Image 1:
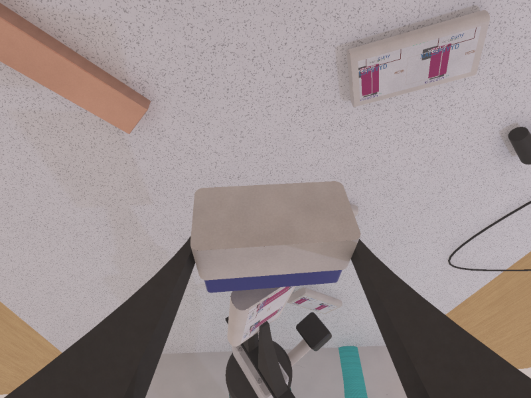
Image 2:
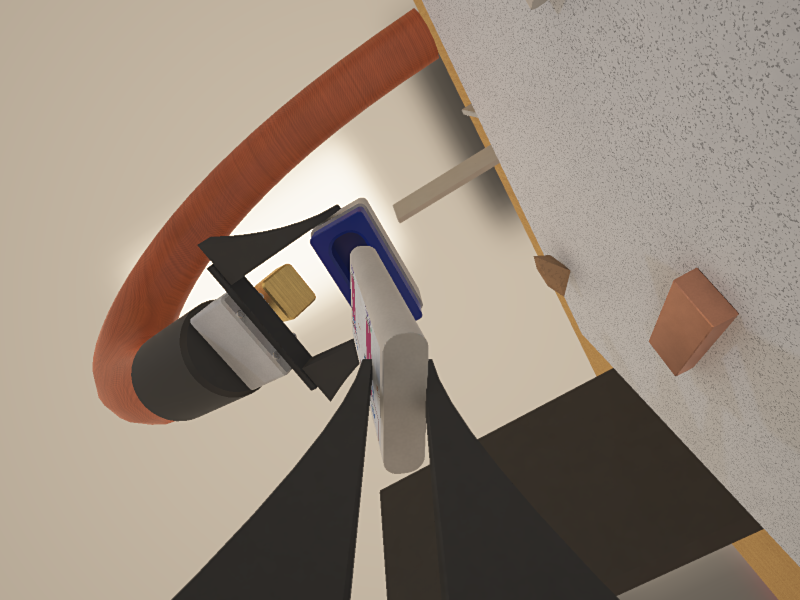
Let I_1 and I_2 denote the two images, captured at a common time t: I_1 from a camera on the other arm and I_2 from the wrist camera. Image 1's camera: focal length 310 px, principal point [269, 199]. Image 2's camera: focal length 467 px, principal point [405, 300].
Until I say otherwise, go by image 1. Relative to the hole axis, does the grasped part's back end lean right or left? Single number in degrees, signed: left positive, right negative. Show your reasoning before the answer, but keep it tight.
Tip at [269, 280]
50 mm back along its center line: [260, 308]
If it were straight, that would be at [267, 316]
The difference has a component of 7.9 px left
At about 1.49 px/mm, that's 7.9 / 1.49 = 5.3 mm
Its back end leans asin(5.3 / 50) = 6° that way, so its tip points right
Final answer: +6
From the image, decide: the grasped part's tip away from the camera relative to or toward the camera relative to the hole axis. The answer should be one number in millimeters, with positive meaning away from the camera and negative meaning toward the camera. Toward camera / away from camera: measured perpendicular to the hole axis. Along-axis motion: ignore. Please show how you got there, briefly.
Image 1: tip at [269, 280], hole at [270, 260]
Image 2: tip at [364, 294], hole at [367, 280]
Let g be the gap along the axis, d the offset away from image 1's camera, and s the offset to the right in image 1
s ≈ -0.2 mm
In image 1 it looks 10.9 mm out along the axis: 0.52 g - 0.86 d = 10.9
In image 2 it looks -1.1 mm across the axis (right is positive): 0.73 d - 0.69 s = -1.1
Solving: g = 18.2 mm, d = -1.7 mm
Final answer: -1.7
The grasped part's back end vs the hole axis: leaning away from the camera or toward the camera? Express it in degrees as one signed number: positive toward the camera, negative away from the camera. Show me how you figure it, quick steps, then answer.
Tip at [269, 280]
50 mm back along its center line: [260, 308]
If it were straight, that would be at [267, 316]
The difference has a component of 7.8 px away from the camera
At about 1.46 px/mm, that's 7.8 / 1.46 = 5.3 mm
Its back end leans asin(5.3 / 50) = 6° that way, so its tip points toward the camera
Final answer: -6
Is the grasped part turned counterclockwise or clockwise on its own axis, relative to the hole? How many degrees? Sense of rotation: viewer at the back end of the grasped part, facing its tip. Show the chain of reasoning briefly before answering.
Across its tip, its midline runs from [262, 271] to [276, 290]
Matched to the hole, that would run from [268, 270] to [270, 292]
So it's rolled about 30° clockwise
Final answer: clockwise, 30 degrees
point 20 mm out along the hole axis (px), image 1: [269, 279]
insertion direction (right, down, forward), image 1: [0.03, -0.67, -0.74]
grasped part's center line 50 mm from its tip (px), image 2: [381, 340]
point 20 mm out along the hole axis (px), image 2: [366, 293]
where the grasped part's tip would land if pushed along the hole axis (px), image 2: [365, 282]
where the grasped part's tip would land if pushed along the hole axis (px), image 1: [270, 263]
